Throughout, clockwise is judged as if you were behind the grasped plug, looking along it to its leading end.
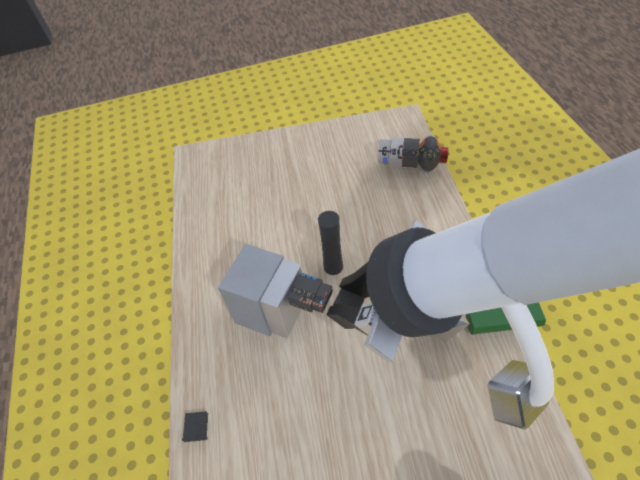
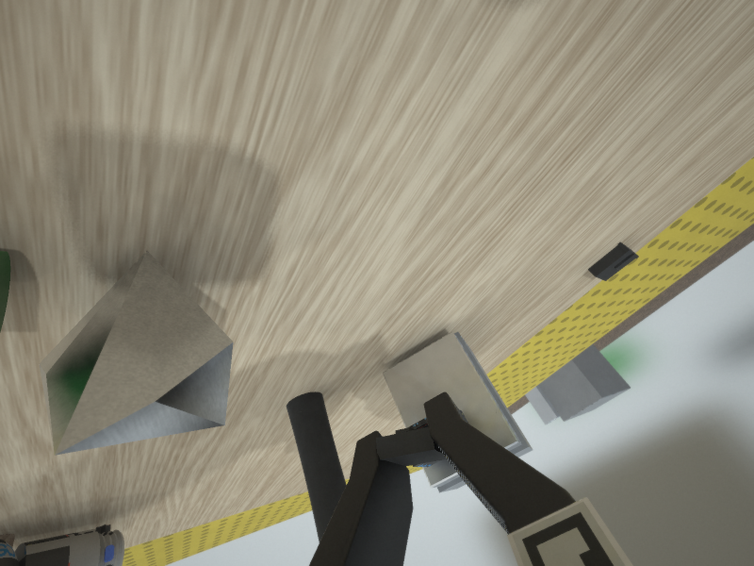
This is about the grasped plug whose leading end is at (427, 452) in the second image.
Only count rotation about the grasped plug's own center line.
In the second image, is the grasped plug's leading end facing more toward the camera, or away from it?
away
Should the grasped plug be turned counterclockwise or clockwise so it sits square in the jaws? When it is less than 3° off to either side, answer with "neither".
counterclockwise
